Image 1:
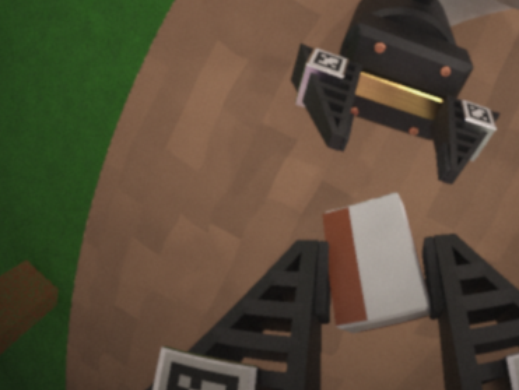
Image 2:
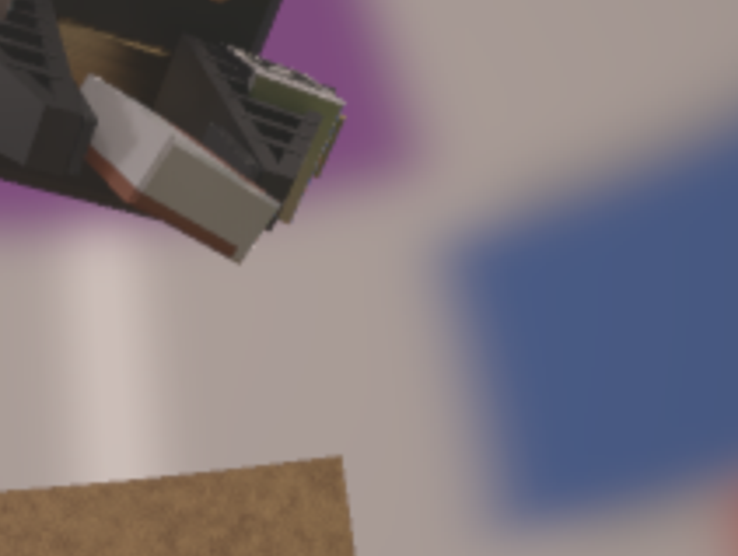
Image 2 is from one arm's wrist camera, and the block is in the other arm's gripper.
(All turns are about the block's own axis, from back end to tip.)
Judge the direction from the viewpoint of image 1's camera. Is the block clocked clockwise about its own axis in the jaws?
No

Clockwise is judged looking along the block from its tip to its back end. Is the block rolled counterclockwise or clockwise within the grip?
Clockwise

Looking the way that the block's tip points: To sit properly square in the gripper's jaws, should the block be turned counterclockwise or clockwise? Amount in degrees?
15° clockwise

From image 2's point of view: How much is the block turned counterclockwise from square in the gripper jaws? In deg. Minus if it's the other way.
-15
